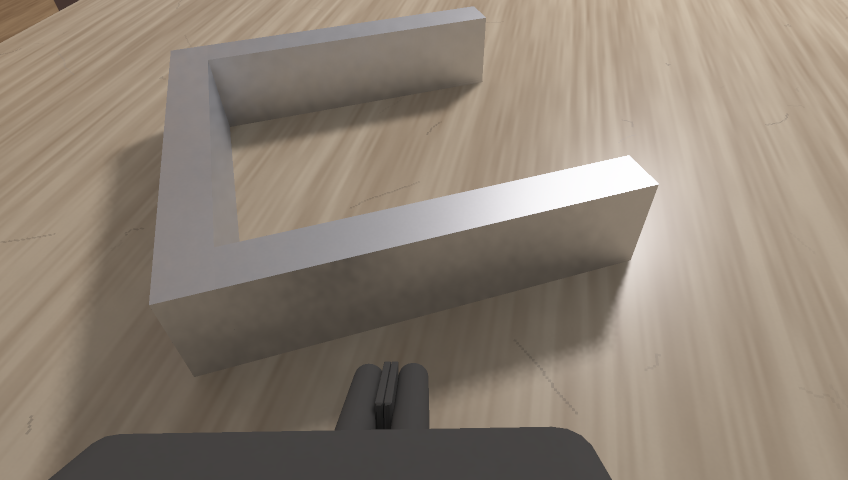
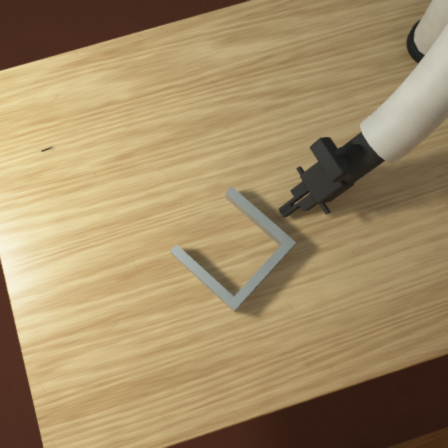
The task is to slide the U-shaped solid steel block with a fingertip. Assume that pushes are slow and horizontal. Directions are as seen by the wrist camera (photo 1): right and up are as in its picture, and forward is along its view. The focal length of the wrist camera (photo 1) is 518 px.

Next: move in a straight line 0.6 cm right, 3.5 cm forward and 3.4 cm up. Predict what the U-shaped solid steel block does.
It slides, and turns counterclockwise by about 5° (seen from above).

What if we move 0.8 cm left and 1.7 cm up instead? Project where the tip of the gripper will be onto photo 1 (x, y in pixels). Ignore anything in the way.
[360, 321]

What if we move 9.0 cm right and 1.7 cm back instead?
[816, 416]
